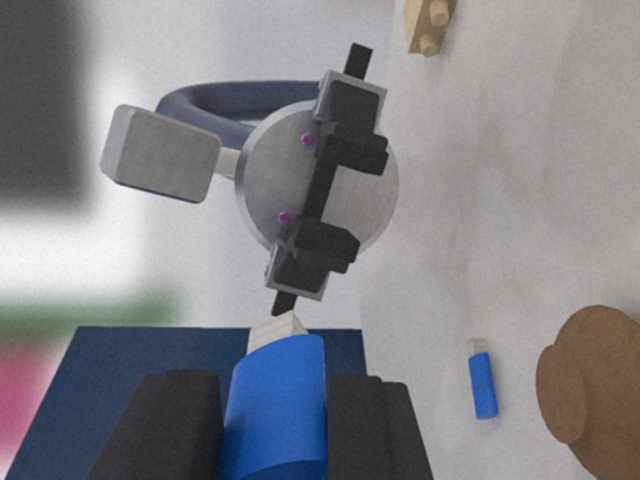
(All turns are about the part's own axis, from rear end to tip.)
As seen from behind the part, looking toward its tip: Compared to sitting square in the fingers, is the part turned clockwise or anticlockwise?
Anticlockwise

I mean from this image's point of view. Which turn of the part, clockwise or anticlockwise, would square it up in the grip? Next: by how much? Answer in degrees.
29 degrees clockwise
